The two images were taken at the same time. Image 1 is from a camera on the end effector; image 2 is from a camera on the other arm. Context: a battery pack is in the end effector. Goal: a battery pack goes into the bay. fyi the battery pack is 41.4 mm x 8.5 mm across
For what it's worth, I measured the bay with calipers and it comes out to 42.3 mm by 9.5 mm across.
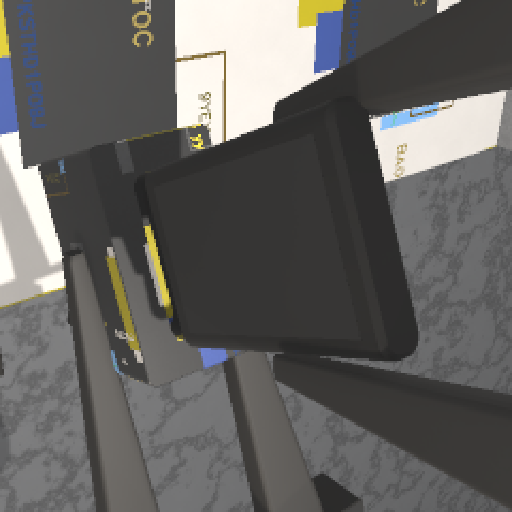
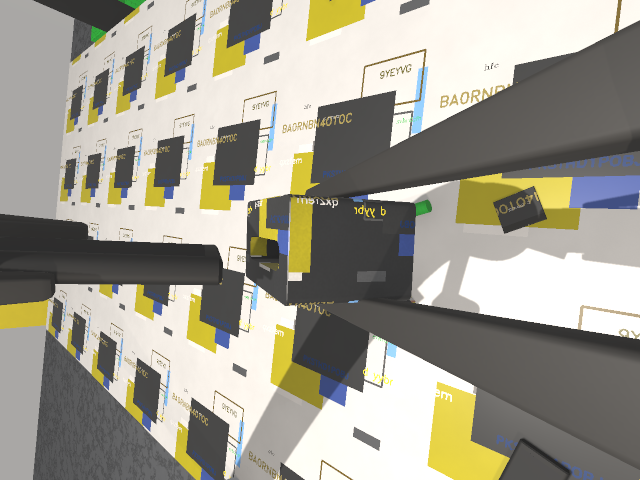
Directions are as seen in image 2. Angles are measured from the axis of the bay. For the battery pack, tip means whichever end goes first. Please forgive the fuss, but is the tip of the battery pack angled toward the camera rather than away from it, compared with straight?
Yes
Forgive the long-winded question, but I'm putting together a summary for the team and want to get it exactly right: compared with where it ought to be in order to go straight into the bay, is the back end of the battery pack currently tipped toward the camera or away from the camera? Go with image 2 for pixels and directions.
Away
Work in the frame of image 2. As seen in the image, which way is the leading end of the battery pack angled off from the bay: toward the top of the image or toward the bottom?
bottom
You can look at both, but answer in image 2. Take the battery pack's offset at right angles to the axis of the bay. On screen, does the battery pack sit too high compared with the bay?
No
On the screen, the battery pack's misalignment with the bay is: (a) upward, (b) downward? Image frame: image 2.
(b) downward
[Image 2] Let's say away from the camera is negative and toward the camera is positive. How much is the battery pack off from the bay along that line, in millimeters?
-1.5 mm
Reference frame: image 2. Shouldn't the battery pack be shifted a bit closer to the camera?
Yes
